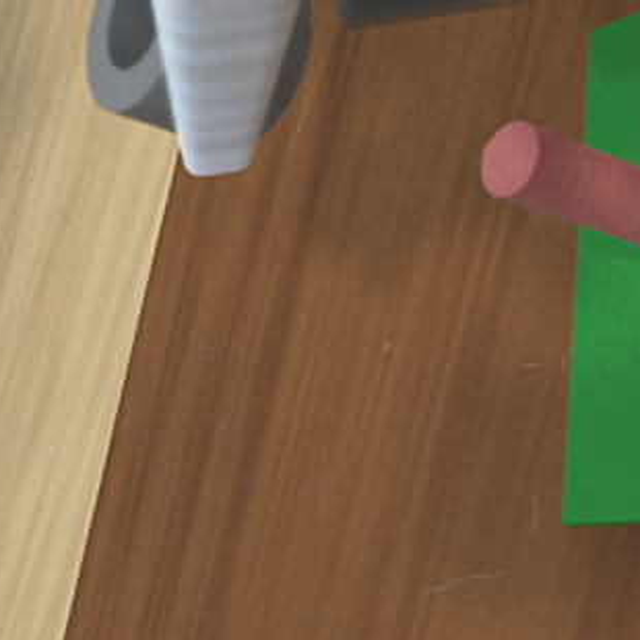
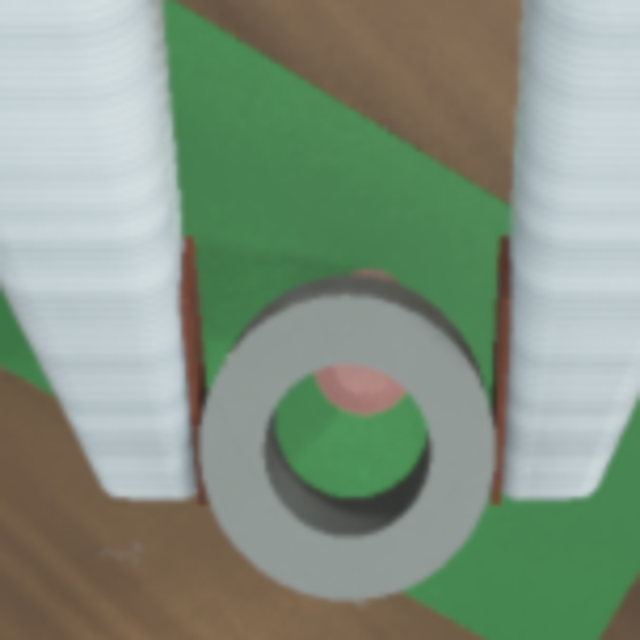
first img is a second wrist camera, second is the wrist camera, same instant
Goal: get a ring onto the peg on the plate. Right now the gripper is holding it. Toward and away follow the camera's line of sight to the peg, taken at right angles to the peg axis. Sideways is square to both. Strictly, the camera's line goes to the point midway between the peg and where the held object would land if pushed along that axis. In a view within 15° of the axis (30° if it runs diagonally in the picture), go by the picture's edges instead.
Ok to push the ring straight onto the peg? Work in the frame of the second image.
Yes. It's lined up and straight, so slide it straight on.
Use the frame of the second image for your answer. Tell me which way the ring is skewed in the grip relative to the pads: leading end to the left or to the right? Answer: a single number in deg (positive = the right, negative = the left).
0
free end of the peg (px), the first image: [497, 154]
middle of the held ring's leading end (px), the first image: [255, 58]
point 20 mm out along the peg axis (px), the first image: [349, 100]
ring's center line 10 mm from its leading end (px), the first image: [164, 24]
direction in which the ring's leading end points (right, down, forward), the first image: [0.82, 0.14, 0.56]
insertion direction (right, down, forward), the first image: [0.82, 0.14, 0.56]
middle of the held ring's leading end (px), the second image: [351, 418]
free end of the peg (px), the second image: [364, 363]
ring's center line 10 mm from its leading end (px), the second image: [348, 444]
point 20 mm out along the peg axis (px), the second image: [360, 401]
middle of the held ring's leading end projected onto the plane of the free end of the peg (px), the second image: [358, 356]
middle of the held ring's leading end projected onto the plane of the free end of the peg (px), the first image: [499, 149]
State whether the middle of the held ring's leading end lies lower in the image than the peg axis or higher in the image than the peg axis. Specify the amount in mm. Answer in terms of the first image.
higher, 0.6 mm
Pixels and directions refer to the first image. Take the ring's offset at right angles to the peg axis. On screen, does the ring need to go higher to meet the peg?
No
